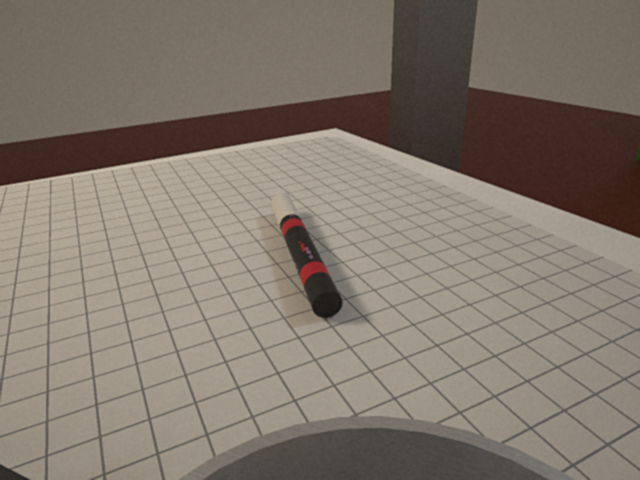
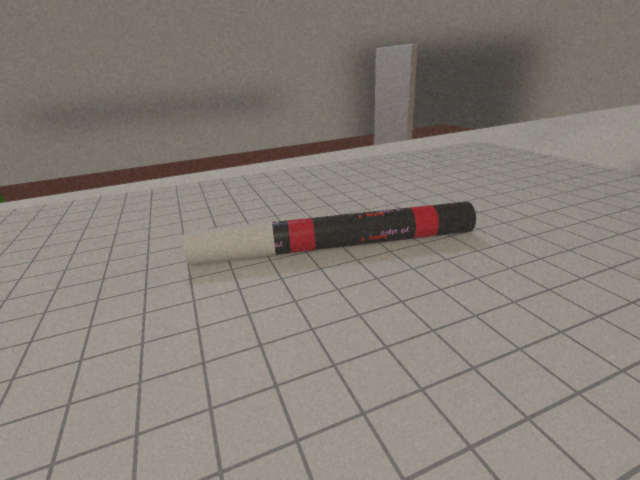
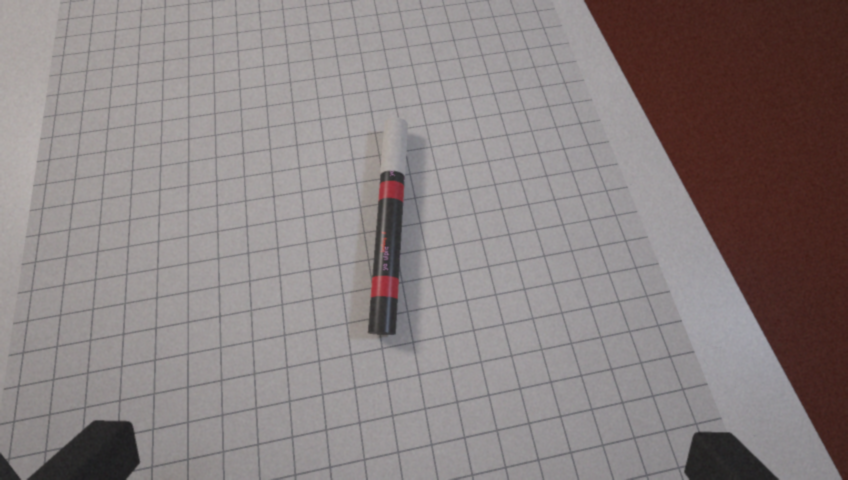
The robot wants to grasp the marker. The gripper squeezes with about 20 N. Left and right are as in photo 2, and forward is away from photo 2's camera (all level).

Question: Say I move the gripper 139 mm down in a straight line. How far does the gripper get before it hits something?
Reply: All the way
